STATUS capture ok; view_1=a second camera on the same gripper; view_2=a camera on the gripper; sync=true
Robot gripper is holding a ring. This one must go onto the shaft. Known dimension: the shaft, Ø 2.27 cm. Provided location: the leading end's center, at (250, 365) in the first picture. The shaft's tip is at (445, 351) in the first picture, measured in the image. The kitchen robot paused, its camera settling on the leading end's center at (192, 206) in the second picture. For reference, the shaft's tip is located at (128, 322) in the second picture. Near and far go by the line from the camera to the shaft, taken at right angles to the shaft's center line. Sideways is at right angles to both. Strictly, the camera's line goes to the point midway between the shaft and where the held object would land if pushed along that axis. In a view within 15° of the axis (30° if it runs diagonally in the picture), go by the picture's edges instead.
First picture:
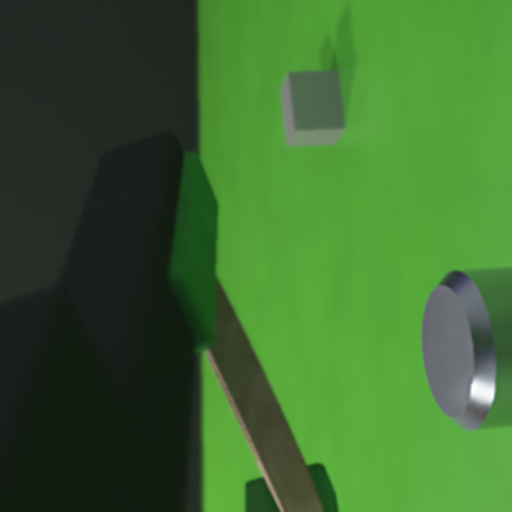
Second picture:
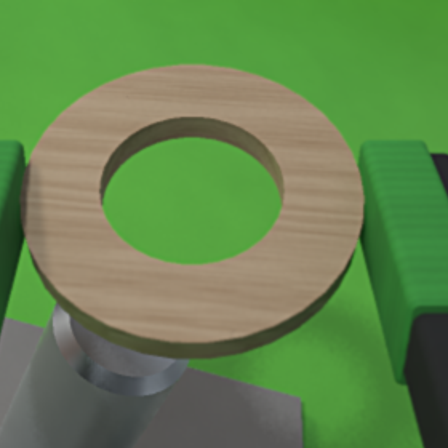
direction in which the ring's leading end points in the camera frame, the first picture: [0.90, -0.42, 0.07]
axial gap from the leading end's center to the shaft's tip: 28 mm
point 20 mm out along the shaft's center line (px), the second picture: (171, 242)
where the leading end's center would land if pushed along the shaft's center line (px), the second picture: (128, 322)
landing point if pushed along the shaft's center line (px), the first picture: (445, 350)
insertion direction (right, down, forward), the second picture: [-0.35, 0.71, 0.61]
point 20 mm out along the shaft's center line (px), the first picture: (307, 361)
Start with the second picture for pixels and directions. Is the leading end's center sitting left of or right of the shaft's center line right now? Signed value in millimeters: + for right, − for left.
0
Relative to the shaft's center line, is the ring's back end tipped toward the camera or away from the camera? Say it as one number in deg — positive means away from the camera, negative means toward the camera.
-14
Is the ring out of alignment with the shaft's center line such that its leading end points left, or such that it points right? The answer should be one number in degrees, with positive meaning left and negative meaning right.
-16
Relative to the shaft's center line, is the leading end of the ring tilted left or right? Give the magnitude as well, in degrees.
right, 16°
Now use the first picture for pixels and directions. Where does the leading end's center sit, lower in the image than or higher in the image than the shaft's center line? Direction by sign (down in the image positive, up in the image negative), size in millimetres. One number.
0
